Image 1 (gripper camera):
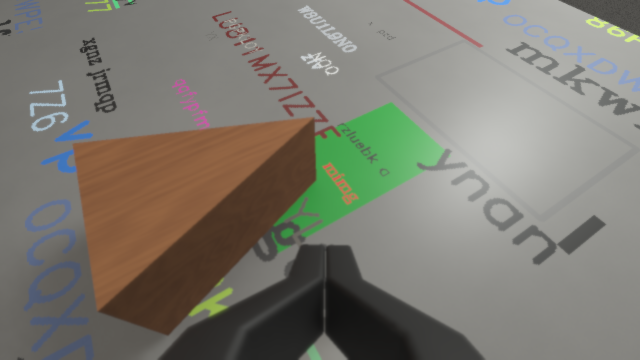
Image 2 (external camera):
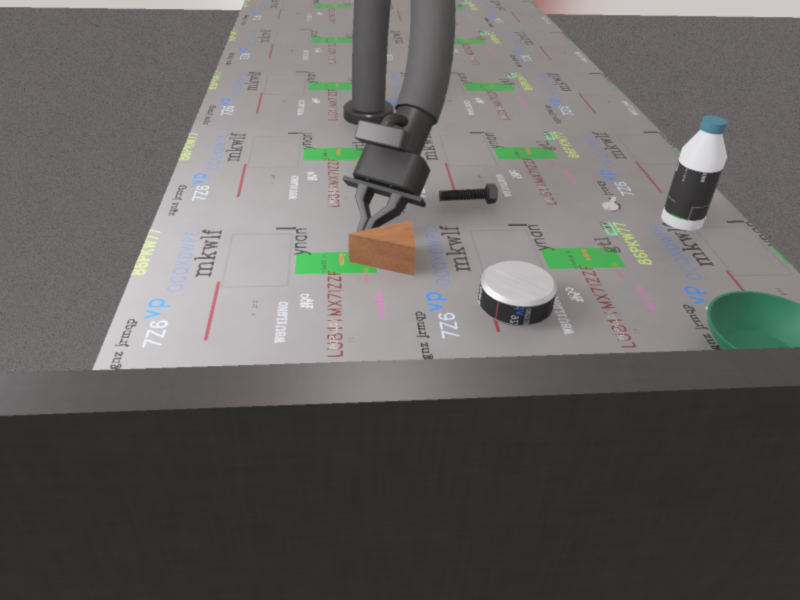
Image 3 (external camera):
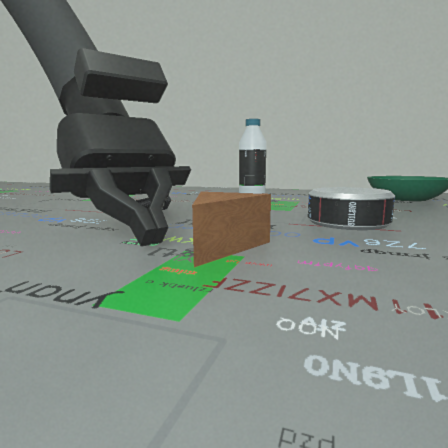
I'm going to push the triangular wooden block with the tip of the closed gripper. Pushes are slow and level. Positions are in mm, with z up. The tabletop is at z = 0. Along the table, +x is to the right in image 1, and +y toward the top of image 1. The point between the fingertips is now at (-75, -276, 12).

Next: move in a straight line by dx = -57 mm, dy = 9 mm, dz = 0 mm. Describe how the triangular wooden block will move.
It slides, and turns clockwise by about 35° (seen from above).

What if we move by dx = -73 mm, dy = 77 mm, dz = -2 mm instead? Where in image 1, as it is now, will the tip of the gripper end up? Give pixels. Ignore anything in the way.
(180, 121)
